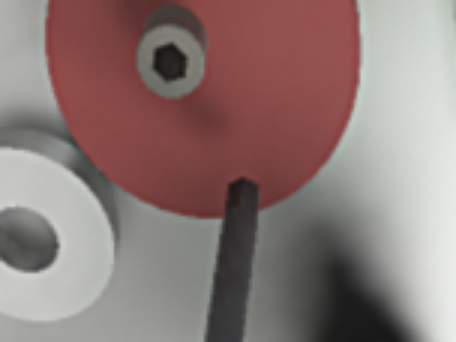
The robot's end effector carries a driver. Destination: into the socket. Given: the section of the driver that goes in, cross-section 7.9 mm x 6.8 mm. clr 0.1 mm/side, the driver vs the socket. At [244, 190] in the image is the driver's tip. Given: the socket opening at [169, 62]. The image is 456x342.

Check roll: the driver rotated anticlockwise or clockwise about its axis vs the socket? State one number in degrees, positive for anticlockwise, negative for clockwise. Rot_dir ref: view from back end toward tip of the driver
13

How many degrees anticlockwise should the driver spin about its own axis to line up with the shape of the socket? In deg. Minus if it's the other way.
-13

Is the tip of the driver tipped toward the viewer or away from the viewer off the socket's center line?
toward

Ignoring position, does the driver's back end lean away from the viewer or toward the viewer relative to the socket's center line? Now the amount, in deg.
11° away

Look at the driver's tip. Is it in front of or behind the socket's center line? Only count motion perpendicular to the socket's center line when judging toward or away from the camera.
behind

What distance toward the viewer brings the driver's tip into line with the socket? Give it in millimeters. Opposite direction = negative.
20.8
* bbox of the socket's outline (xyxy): [151, 42, 188, 82]
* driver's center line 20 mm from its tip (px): [235, 254]
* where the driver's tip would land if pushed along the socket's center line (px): [245, 184]
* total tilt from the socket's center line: 11°
